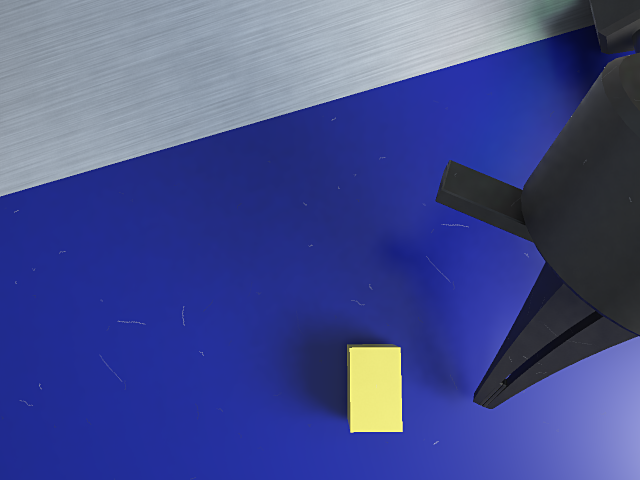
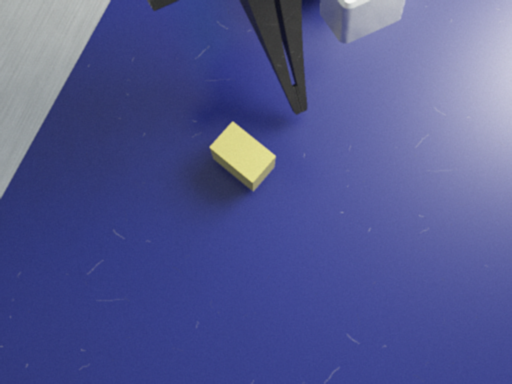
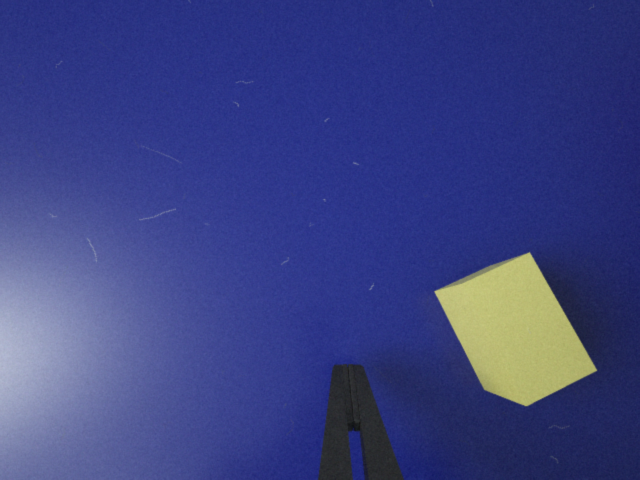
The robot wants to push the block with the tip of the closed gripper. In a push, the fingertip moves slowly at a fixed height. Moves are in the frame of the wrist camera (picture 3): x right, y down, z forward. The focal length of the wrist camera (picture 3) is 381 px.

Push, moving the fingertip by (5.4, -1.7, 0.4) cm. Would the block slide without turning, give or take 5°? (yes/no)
no

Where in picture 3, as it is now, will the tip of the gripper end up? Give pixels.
(508, 313)
